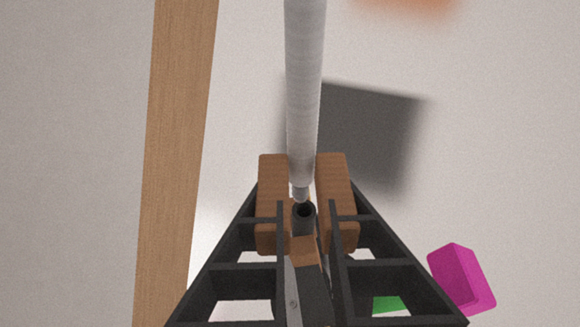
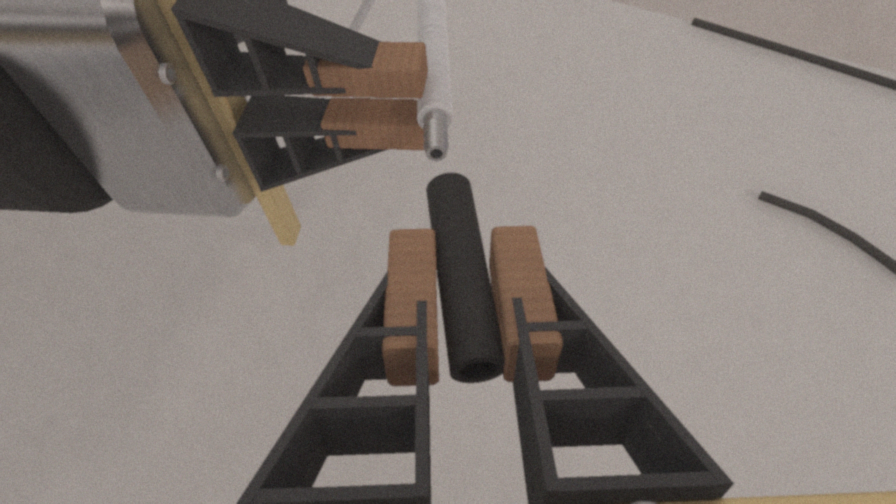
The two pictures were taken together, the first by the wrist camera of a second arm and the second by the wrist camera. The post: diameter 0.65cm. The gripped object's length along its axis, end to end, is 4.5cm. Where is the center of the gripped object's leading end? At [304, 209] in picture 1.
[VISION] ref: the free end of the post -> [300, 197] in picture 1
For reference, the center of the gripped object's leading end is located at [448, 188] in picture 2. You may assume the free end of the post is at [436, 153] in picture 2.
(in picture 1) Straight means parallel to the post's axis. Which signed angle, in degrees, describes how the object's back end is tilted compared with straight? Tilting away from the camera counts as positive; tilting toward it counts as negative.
+5°
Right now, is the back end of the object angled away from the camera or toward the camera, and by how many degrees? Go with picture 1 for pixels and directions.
Away from the camera, 5 degrees
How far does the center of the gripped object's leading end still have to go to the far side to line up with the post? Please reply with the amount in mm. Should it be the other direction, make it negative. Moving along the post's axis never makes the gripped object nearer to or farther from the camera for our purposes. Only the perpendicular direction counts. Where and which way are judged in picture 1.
-3
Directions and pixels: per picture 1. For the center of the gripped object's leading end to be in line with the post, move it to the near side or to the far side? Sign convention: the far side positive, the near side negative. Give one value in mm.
-3
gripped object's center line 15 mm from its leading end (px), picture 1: [303, 224]
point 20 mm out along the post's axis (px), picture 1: [299, 222]
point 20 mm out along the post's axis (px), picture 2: [438, 215]
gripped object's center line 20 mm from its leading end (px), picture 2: [459, 257]
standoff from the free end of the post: 14 mm
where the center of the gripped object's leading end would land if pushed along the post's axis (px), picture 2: [446, 147]
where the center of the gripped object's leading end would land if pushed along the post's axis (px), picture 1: [304, 191]
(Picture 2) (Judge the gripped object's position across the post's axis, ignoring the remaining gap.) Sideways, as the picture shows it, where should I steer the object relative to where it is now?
Further left
